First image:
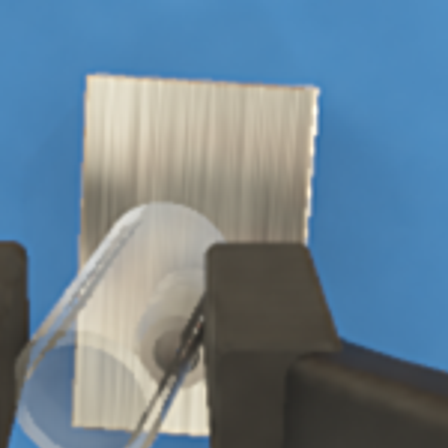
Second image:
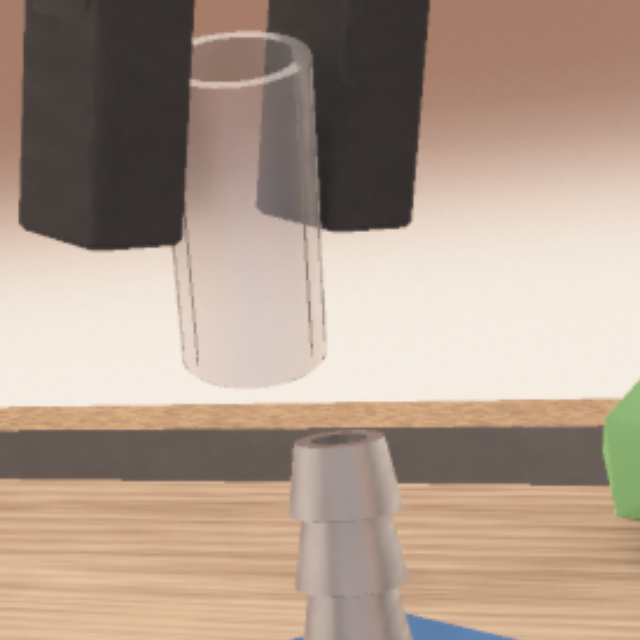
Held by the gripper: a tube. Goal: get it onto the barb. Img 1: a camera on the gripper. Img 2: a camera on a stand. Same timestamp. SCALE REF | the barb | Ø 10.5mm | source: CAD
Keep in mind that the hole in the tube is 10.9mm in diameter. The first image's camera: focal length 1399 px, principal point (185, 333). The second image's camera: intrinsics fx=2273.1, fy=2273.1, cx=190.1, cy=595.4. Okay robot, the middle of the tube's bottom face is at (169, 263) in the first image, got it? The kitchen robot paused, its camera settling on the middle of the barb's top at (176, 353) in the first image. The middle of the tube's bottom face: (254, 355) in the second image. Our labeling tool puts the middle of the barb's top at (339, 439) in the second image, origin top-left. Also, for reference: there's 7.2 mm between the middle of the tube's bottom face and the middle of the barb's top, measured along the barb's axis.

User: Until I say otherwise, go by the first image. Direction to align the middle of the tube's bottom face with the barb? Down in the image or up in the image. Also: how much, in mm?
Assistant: down, 11 mm

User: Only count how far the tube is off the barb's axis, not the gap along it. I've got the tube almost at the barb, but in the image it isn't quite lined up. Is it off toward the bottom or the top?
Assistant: top

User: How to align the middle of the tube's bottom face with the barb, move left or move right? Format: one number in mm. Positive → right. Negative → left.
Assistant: 0

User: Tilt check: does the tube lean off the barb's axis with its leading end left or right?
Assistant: right

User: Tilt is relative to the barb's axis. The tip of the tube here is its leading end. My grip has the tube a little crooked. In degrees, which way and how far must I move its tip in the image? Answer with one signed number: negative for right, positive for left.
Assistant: 11°

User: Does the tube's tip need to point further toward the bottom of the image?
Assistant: Yes

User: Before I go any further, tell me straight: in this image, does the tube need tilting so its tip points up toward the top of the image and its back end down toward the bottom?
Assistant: No
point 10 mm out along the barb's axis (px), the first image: (170, 373)
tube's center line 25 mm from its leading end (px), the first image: (97, 380)
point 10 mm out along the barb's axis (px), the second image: (329, 329)
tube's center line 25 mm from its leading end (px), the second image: (236, 101)
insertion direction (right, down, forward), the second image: [0.10, 0.97, 0.24]
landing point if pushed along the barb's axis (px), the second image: (262, 431)
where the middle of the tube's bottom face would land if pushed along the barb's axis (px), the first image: (173, 254)

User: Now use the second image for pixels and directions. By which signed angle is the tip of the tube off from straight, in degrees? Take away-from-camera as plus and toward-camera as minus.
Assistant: +19°

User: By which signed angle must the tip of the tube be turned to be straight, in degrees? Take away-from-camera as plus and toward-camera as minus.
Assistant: -19°
